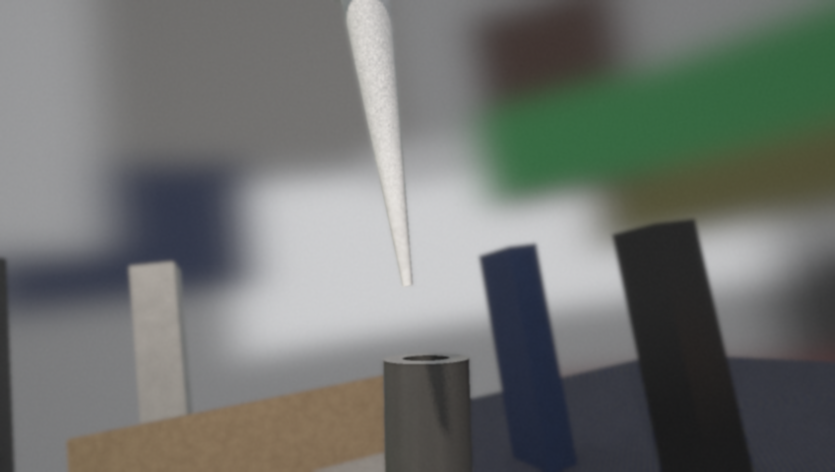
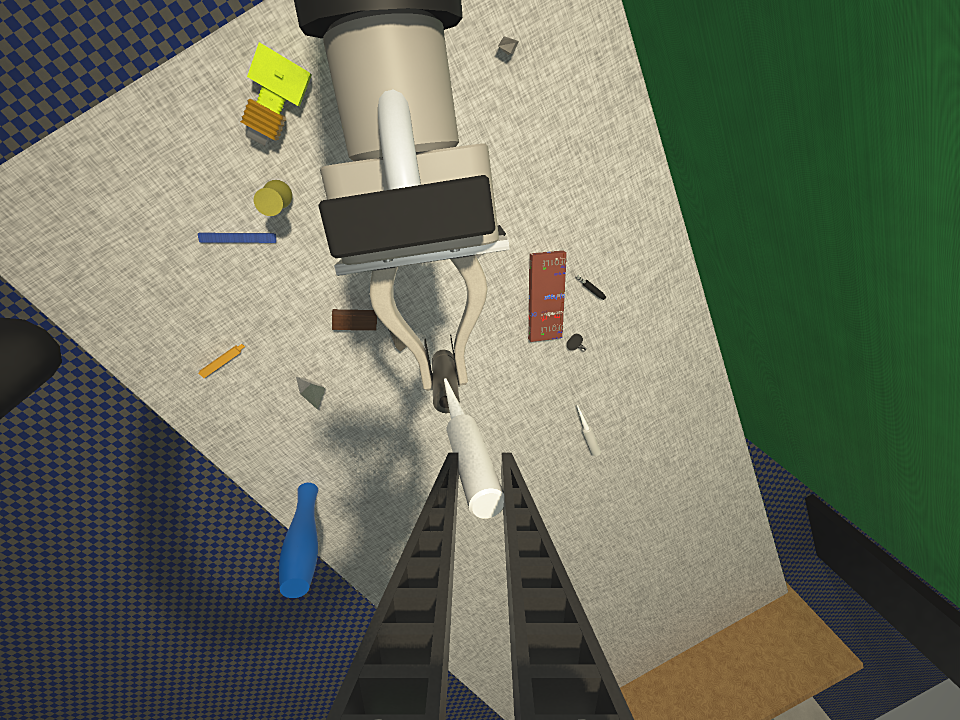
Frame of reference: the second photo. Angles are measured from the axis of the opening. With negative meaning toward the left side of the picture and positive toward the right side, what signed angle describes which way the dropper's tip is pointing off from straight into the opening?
-7°

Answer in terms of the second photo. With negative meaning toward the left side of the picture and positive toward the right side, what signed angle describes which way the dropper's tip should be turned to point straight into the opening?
+7°

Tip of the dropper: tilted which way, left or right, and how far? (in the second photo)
7° to the left

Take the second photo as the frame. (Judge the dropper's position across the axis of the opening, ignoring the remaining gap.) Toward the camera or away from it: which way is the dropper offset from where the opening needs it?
Toward
